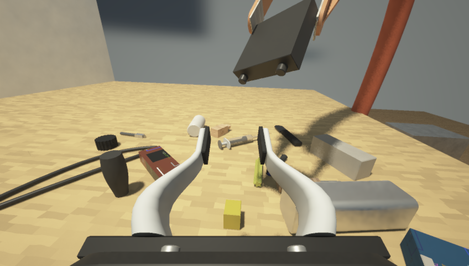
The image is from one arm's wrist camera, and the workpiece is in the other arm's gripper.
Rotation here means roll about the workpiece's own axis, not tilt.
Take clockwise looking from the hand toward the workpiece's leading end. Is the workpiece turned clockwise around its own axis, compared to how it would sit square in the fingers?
yes
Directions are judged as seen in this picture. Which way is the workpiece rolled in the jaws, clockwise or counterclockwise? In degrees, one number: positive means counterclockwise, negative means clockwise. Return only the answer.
25
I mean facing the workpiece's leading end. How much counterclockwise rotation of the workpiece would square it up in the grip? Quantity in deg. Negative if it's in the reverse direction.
-25
